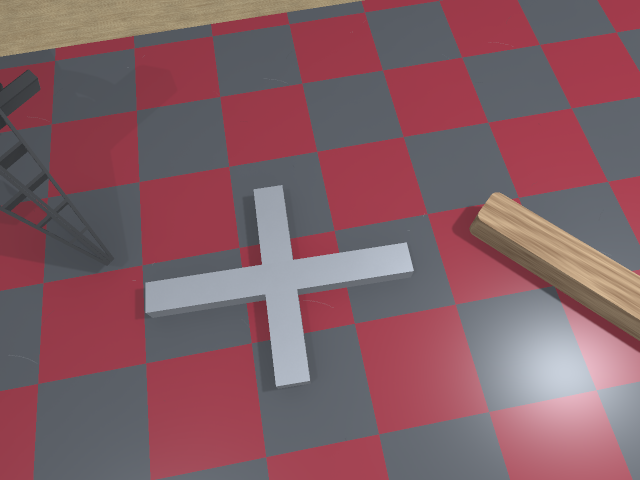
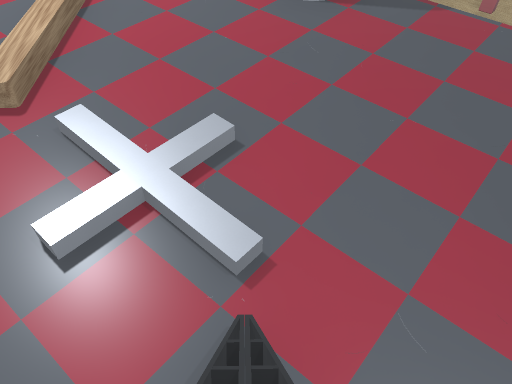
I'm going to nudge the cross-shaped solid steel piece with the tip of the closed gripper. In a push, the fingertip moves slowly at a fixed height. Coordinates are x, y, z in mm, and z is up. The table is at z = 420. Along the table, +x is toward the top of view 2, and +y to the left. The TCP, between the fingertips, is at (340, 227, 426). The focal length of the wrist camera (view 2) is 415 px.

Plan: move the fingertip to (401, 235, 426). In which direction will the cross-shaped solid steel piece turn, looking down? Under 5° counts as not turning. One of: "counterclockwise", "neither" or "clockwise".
counterclockwise

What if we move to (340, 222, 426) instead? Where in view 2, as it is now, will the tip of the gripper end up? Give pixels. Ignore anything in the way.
(260, 330)

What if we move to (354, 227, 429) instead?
(245, 290)
